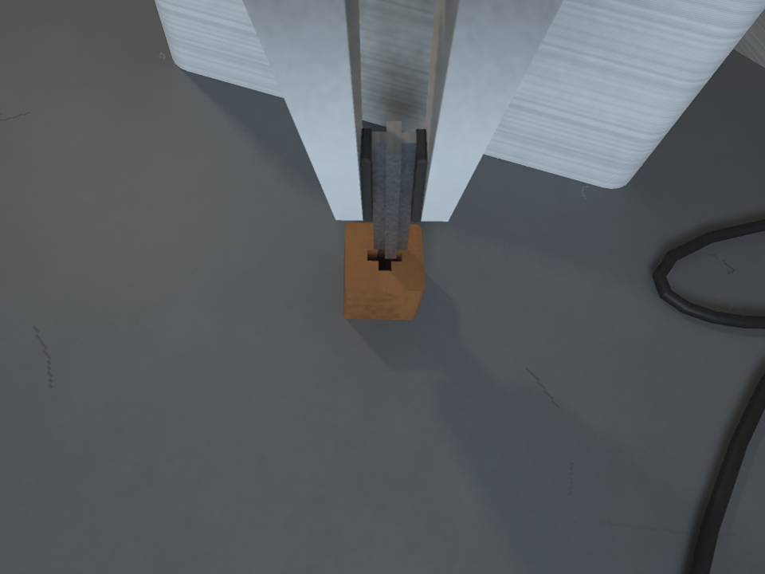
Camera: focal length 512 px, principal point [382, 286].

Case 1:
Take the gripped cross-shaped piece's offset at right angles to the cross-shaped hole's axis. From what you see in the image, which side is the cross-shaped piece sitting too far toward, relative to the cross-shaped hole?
The right
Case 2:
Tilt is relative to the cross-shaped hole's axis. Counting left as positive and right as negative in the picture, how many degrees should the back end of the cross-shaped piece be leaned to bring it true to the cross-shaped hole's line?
-5.0°
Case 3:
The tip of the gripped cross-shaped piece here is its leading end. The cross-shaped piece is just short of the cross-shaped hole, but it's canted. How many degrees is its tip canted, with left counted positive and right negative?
-5.0°
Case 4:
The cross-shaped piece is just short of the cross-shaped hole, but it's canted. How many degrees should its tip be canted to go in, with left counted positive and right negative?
+5.0°
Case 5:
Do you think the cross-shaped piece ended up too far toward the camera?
No
